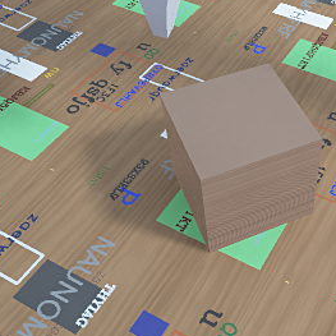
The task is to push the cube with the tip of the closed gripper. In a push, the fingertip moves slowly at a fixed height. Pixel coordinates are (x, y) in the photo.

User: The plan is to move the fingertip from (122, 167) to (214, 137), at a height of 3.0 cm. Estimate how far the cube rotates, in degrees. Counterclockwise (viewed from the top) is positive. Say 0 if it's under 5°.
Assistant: -39

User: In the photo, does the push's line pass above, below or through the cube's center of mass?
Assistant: Above it

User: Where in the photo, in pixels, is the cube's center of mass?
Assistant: (239, 156)
